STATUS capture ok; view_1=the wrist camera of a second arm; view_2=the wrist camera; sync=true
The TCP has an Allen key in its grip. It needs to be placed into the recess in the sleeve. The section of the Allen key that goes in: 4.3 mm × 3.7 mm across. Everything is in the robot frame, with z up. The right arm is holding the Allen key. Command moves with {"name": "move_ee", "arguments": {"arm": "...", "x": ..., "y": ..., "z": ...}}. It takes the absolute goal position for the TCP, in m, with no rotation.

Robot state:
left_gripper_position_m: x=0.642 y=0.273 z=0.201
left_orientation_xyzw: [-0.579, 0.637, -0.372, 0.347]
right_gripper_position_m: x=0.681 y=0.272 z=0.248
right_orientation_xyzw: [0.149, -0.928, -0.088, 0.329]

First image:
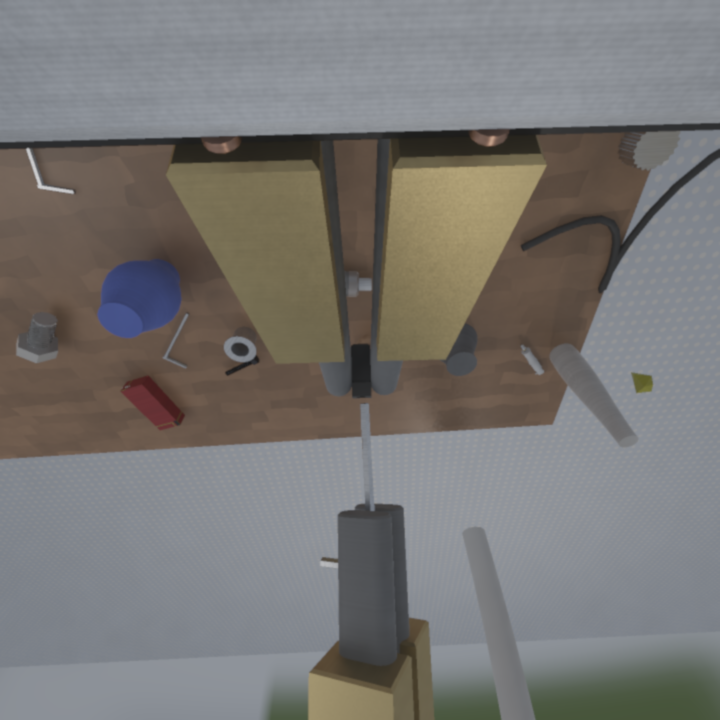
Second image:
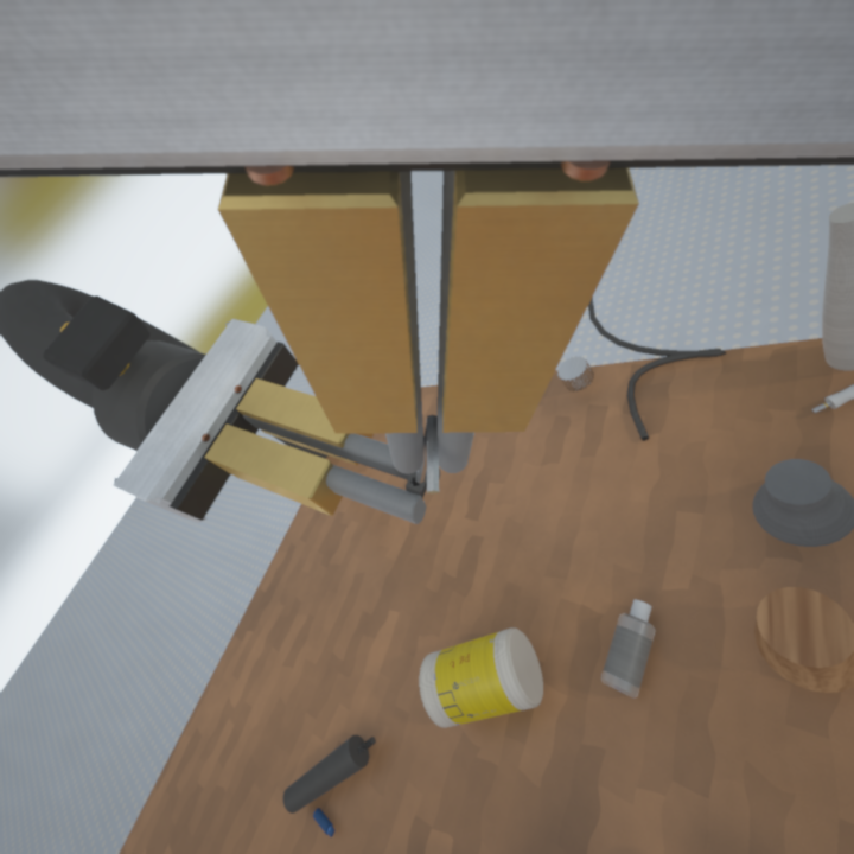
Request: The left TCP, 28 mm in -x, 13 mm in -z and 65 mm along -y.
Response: {"name": "move_ee", "arguments": {"arm": "left", "x": 0.614, "y": 0.208, "z": 0.188}}
